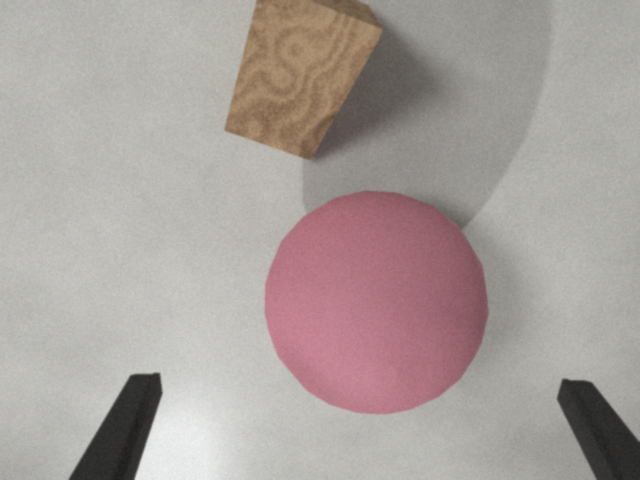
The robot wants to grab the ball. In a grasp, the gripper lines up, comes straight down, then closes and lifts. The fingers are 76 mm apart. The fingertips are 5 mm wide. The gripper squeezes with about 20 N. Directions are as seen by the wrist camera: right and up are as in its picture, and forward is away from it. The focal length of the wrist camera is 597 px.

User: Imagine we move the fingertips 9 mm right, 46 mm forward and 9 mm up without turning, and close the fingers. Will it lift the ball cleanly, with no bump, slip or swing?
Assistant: Yes.

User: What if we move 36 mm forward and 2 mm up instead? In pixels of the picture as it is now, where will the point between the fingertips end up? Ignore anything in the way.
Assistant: (351, 341)

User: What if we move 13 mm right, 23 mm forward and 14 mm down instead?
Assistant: (409, 421)
